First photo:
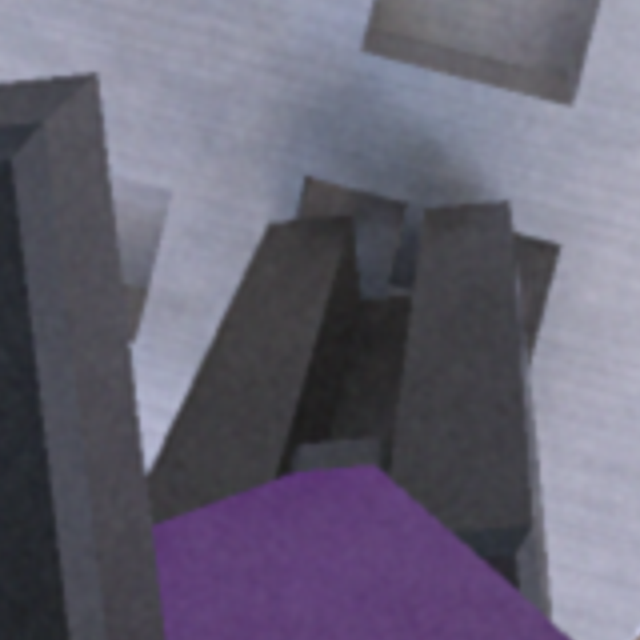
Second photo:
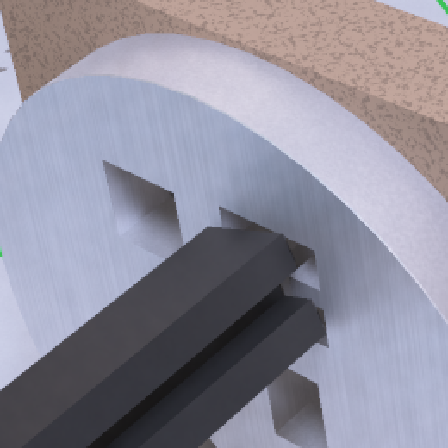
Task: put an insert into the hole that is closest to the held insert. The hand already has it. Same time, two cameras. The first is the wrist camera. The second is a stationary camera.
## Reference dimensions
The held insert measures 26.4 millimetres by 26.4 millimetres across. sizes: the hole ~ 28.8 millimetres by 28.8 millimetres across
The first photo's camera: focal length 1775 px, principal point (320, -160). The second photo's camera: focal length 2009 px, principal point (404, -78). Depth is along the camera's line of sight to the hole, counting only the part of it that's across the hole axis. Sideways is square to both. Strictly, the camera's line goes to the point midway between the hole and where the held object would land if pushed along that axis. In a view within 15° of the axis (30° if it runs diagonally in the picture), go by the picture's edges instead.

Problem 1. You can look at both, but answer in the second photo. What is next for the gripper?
Roll the insert 21 degrees clockwise, as seen from its rear end. Then push it straight in.
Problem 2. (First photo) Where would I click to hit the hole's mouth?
(400, 335)
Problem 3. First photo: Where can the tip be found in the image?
(402, 328)
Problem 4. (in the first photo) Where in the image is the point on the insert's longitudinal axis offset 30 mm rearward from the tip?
(388, 428)
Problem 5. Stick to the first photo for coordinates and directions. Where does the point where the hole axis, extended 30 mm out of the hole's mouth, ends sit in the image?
(384, 439)
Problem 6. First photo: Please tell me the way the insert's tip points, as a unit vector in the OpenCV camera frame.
[0.09, -0.03, 1.00]
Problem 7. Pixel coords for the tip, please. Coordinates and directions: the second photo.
(269, 276)
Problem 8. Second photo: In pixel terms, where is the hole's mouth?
(273, 277)
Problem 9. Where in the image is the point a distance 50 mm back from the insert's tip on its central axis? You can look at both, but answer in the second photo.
(110, 410)
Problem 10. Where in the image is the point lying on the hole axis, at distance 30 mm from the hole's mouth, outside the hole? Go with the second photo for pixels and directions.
(182, 355)
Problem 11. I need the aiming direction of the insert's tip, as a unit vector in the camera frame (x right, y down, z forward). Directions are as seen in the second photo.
[0.63, -0.45, 0.63]
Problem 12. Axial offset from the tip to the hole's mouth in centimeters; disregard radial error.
0.04 cm
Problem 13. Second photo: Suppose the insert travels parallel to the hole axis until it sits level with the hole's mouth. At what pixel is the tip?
(270, 275)
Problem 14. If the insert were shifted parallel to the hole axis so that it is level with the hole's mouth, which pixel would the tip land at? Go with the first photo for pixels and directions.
(402, 327)
